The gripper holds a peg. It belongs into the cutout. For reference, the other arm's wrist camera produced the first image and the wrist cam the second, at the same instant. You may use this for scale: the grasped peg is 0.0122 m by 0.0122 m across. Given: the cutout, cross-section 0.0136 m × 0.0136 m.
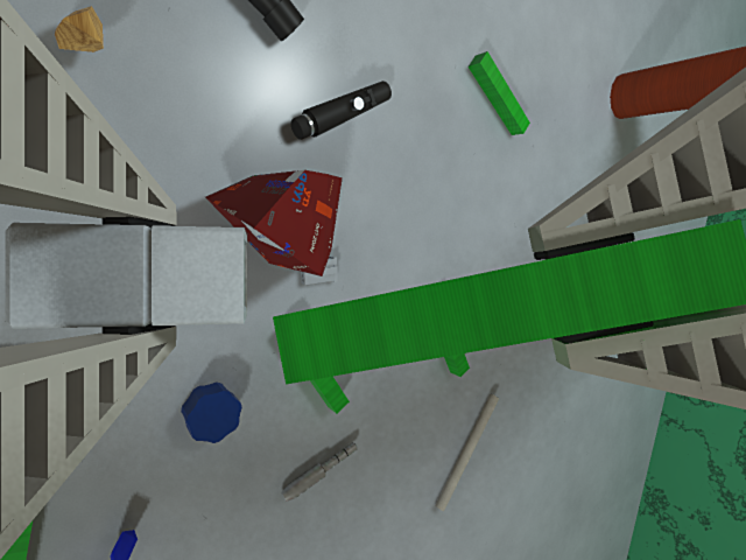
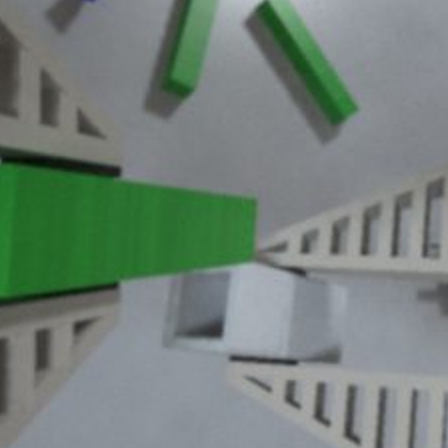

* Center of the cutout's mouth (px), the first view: (245, 275)
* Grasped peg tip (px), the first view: (291, 345)
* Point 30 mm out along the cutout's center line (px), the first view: (380, 275)
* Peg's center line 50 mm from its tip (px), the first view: (565, 292)
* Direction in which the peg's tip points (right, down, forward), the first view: [-0.96, 0.21, 0.19]
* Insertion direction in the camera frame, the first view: [-0.98, 0.00, -0.22]
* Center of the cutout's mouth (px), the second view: (200, 303)
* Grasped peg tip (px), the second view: (224, 228)
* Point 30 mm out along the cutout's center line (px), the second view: (74, 280)
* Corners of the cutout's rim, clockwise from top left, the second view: (181, 271), (229, 270), (220, 338), (171, 335)
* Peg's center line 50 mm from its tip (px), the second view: (86, 227)
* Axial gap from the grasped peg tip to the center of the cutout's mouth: 9 mm
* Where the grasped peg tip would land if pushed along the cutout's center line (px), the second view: (255, 238)
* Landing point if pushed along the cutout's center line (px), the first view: (242, 347)

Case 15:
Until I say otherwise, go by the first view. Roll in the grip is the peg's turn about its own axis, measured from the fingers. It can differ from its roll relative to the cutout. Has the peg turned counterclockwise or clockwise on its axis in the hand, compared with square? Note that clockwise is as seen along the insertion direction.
Clockwise

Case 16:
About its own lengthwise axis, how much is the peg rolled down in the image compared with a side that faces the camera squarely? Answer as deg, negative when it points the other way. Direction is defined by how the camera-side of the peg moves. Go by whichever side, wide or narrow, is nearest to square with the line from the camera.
4

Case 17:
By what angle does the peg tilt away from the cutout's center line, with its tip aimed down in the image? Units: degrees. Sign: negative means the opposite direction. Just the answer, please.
10

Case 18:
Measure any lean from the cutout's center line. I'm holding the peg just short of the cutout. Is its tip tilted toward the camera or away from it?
Away from the camera.

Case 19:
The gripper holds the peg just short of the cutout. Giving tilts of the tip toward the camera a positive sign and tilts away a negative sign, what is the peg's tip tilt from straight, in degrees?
-25°

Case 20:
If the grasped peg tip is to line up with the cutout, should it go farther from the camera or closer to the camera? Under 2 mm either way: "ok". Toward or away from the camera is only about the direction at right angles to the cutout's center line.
Farther

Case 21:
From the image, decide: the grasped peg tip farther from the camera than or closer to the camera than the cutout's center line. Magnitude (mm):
Closer, 12 mm
